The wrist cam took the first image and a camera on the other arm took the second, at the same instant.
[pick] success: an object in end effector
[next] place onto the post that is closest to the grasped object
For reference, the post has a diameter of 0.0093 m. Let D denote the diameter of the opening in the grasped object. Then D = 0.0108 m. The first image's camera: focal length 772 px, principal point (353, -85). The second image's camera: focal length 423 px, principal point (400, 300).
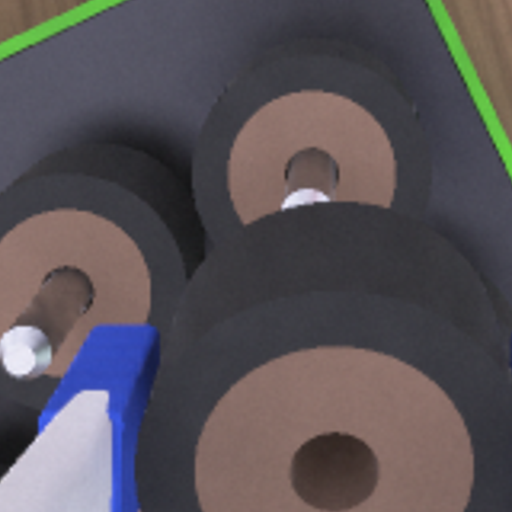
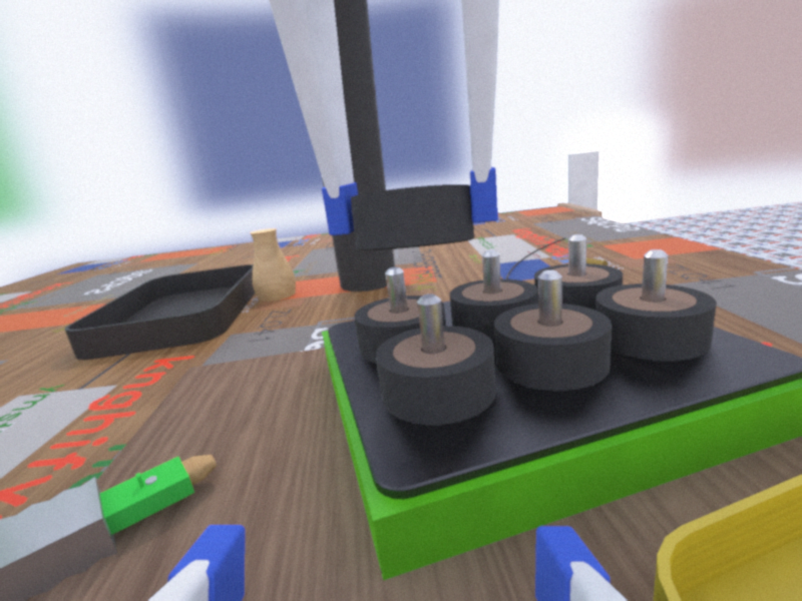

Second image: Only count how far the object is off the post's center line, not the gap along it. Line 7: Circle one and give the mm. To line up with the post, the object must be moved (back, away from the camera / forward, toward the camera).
Forward, toward the camera, 12.0 mm
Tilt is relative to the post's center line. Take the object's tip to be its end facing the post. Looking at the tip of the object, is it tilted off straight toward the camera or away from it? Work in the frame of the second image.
Toward
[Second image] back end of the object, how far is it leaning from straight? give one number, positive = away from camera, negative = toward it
+8°
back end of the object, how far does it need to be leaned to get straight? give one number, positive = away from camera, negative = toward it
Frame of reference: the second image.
-8°
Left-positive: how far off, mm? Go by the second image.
3.1 mm
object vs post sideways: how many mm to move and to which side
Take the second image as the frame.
3.1 mm, right
